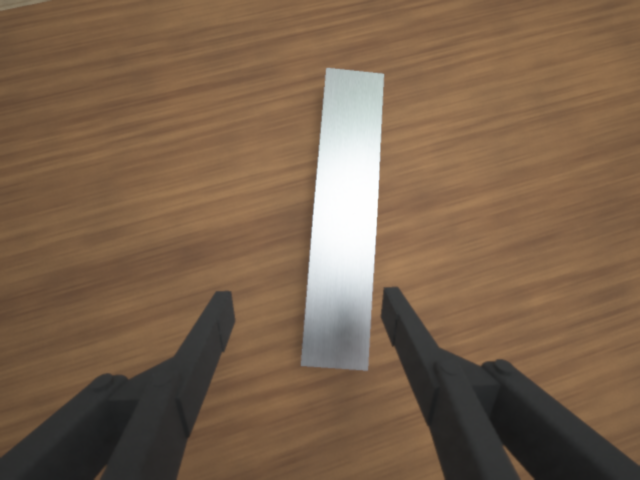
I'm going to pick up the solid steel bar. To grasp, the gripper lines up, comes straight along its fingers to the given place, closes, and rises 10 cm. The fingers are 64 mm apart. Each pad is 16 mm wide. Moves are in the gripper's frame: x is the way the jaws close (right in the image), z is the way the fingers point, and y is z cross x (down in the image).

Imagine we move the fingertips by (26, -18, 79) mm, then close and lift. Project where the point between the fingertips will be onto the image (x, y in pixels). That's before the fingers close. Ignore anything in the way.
(346, 211)

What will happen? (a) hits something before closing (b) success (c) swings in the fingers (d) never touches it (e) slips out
b
